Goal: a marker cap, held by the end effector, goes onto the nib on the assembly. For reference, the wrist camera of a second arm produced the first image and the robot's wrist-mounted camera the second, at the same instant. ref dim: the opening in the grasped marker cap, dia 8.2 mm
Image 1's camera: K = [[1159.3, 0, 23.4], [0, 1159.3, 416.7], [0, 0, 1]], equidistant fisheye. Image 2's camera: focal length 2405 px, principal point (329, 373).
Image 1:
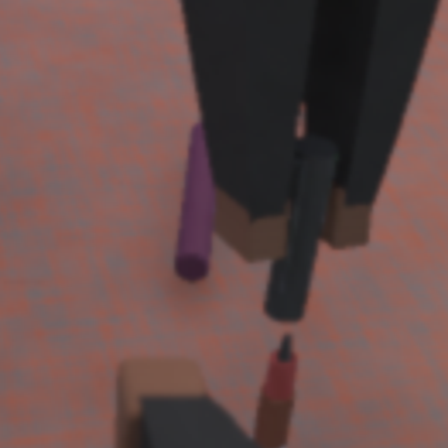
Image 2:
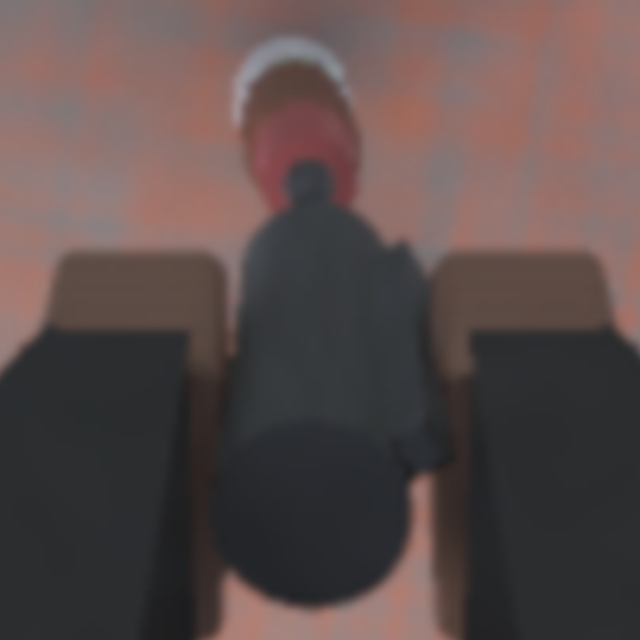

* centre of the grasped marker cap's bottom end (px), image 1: (283, 311)
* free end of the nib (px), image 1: (288, 335)
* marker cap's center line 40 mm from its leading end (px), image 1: (311, 163)
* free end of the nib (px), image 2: (313, 205)
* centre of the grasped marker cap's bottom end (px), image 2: (316, 272)
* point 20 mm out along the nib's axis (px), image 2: (328, 277)
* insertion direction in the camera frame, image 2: [-0.05, -0.28, 0.96]
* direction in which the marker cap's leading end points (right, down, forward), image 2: [0.00, -0.31, 0.95]
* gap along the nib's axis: 4.6 mm
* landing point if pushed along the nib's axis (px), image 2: (313, 256)
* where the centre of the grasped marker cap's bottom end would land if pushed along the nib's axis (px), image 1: (281, 326)

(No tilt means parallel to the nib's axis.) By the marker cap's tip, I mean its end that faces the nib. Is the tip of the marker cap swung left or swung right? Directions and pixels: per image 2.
It's swung right.

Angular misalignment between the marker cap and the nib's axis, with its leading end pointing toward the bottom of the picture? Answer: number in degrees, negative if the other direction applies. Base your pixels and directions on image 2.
-2

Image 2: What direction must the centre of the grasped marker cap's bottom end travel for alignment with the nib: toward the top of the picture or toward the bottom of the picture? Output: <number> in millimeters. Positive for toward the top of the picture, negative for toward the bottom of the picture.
3.6

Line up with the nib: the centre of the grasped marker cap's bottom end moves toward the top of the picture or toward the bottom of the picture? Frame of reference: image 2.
up

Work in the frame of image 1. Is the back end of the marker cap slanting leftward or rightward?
It slants rightward.

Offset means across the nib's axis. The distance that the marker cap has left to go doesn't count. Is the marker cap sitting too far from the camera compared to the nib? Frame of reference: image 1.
Yes

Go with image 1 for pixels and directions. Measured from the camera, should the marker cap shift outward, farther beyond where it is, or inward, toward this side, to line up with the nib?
Inward
